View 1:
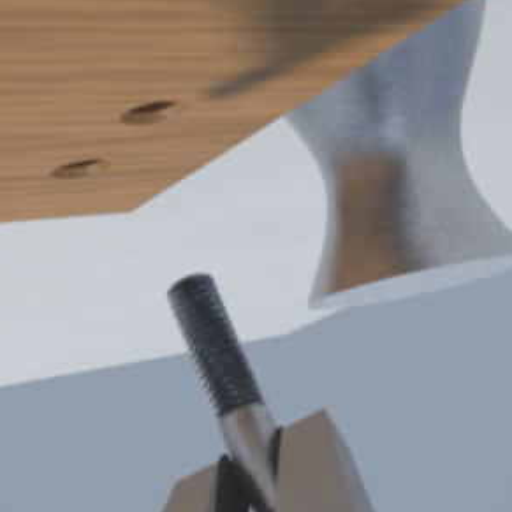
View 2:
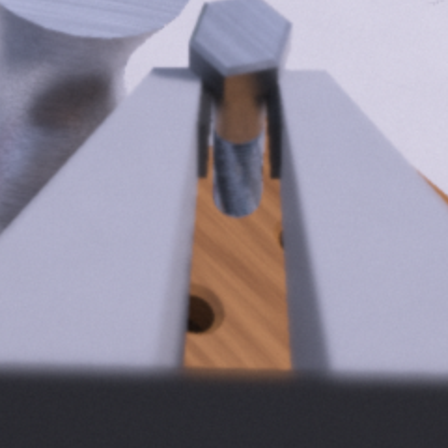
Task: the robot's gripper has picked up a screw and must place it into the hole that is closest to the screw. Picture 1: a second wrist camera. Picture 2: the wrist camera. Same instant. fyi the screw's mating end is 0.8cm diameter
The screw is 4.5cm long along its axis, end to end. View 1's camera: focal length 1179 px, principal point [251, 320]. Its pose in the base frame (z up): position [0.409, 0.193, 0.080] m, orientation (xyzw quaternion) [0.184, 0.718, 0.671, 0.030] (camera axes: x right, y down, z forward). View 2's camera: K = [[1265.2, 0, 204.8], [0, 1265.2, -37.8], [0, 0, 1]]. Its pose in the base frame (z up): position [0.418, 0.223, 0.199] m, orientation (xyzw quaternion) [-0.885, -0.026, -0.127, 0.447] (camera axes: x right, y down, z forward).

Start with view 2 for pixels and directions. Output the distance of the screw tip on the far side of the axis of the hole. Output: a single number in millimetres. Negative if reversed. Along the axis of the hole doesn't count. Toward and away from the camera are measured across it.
0.9
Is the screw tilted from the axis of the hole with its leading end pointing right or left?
Right
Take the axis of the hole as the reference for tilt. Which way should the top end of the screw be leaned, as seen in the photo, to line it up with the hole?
Right
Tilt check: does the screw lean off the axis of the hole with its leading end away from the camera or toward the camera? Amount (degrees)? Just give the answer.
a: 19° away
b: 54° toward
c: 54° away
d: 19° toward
a
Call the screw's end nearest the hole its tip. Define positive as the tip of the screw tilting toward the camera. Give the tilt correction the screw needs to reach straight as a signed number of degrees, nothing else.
19
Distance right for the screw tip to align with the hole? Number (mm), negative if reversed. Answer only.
-0.1
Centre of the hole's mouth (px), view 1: [154, 113]
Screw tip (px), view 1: [189, 286]
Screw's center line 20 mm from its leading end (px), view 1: [235, 399]
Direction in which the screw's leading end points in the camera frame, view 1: [-0.36, -0.84, 0.39]
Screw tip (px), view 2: [236, 197]
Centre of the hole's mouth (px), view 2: [193, 308]
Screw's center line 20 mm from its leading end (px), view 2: [238, 131]
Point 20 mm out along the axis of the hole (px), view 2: [223, 231]
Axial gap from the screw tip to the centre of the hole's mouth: 27.5 mm
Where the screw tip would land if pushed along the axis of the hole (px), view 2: [195, 305]
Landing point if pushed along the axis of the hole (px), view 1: [154, 114]
